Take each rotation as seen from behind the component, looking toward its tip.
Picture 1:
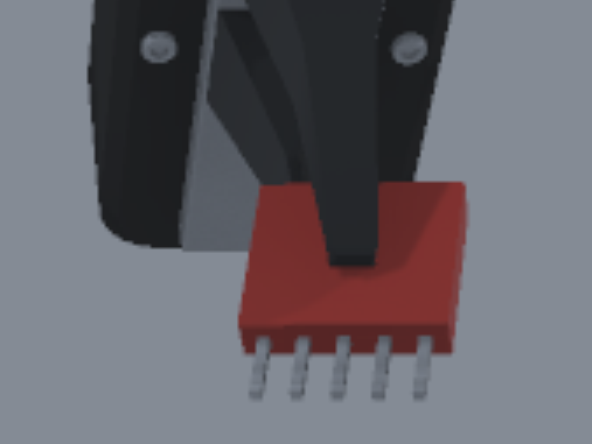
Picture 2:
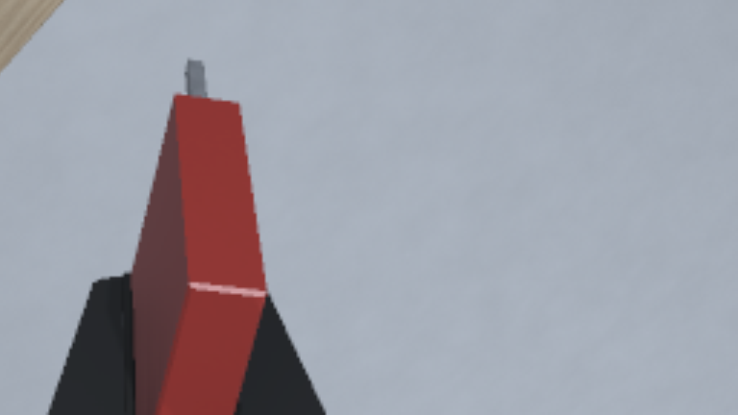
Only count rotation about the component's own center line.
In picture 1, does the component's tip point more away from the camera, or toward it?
Toward
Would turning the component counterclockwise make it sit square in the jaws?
Yes
